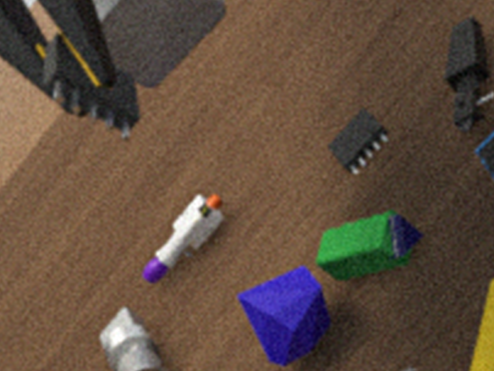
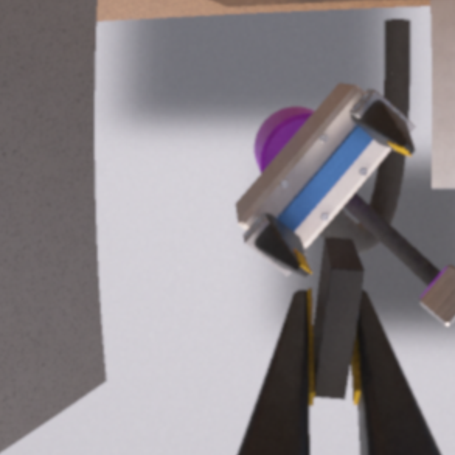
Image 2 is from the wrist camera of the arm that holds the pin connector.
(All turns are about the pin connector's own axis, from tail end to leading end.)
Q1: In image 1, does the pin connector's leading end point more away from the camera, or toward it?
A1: Toward

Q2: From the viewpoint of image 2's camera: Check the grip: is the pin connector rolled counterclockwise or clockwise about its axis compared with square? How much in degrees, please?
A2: Clockwise, 6°

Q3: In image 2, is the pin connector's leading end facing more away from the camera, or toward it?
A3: Away

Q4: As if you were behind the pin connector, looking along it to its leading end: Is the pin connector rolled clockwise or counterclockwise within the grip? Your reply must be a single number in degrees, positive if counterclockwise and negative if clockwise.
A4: -6

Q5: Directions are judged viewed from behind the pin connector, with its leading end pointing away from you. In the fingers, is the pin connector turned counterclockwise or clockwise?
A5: Clockwise

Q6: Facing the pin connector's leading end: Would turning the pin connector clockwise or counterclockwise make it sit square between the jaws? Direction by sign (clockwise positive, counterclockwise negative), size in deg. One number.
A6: 6
